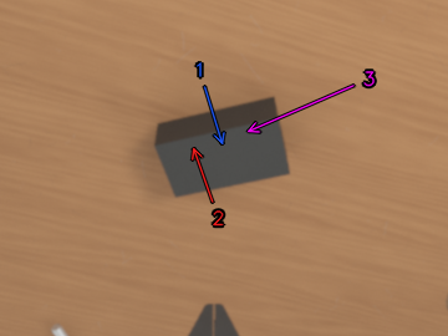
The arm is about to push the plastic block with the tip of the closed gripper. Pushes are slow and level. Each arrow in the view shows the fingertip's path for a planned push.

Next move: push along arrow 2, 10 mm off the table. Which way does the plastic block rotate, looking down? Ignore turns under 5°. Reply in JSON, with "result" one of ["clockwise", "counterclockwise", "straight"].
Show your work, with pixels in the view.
The push goes from (212, 202) to (193, 148).
In the view, it goes mostly up.
The center of mass is at (223, 148).
The push's line passes left of the center of mass.
Pushing up, left of the center of mass, turns it clockwise.
Answer: {"result": "clockwise"}
